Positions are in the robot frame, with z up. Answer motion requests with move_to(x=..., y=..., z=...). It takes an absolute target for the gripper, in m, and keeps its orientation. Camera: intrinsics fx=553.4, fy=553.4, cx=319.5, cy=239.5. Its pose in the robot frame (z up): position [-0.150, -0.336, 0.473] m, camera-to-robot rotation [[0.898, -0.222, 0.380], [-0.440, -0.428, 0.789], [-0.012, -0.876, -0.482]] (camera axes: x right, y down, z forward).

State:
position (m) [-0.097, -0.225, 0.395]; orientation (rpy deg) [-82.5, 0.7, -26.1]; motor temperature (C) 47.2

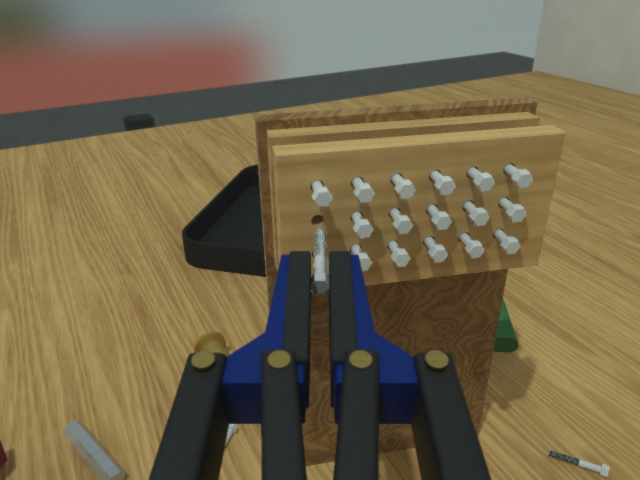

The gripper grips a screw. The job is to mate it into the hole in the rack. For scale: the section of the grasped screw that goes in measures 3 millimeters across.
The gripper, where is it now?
[-0.097, -0.225, 0.395]
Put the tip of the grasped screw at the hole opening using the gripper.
move_to(x=-0.096, y=-0.222, z=0.397)
